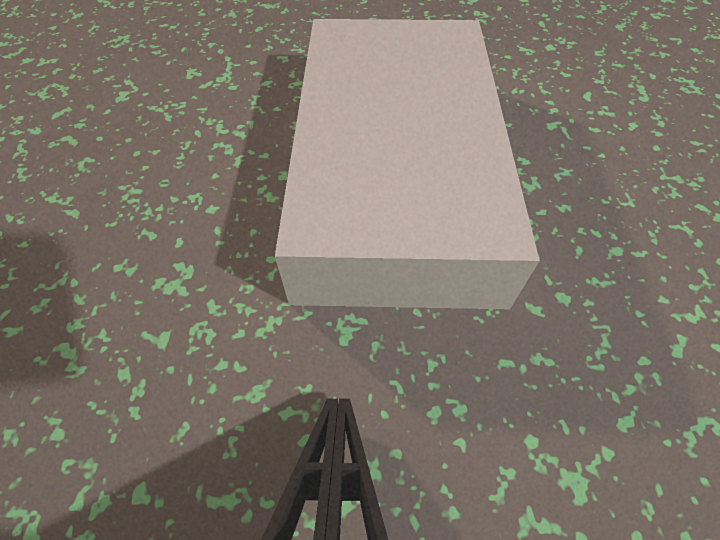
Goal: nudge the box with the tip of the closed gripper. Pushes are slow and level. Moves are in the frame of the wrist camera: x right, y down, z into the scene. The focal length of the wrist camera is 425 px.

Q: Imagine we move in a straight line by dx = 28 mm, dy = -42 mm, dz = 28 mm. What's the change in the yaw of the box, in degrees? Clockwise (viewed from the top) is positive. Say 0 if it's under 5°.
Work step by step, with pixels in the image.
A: The push goes from (338, 408) to (440, 232).
In the image, it goes mostly up.
The center of mass is at (397, 142). Projected to the push's height, it's at (395, 159).
The push's line passes right of the center of mass.
Pushing up, right of the center of mass, turns it counterclockwise.
Answer: -11

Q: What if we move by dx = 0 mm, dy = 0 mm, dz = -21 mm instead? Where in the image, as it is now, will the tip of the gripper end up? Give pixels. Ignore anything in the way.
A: (332, 447)
